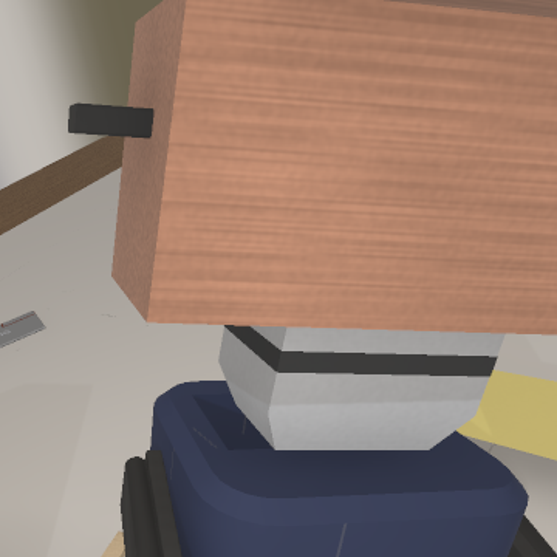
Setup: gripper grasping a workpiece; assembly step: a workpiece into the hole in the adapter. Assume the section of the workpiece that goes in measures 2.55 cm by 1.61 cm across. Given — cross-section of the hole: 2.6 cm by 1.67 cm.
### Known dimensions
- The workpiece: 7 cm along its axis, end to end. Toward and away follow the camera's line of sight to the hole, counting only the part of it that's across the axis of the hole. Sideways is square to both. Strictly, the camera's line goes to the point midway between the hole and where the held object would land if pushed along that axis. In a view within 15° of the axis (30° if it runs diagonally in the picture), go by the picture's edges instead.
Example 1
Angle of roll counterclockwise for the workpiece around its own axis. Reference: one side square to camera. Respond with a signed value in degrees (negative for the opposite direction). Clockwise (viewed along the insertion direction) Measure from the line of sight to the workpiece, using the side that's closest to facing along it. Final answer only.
+34.2
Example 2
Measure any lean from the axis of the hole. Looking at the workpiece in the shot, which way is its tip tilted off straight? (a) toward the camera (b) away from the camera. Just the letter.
a
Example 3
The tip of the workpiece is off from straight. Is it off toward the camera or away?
toward
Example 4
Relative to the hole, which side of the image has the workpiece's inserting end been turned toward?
Left
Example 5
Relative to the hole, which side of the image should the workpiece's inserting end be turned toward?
Right
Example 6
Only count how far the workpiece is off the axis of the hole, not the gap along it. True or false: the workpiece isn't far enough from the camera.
True
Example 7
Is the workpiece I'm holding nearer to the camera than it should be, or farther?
It's nearer than it should be.
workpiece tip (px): (326,426)
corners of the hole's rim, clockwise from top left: (191,395), (350,390), (417,443), (228,450)
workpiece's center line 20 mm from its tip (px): (365,275)
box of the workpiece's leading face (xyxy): [235, 404, 427, 450]
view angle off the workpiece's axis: 66.7°
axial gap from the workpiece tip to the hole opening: 3 mm
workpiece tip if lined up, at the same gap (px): (298,399)
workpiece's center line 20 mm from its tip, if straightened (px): (357,275)
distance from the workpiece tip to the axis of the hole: 8 mm
